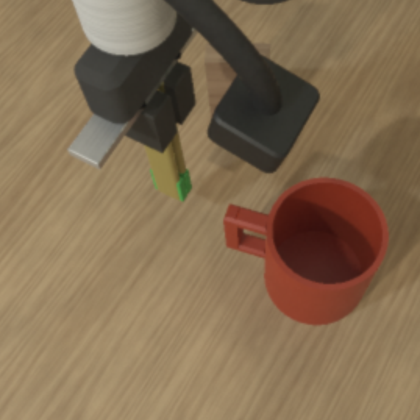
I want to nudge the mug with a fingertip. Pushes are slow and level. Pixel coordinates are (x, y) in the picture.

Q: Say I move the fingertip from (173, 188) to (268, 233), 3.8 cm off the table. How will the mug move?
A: It slides along with almost no turn.
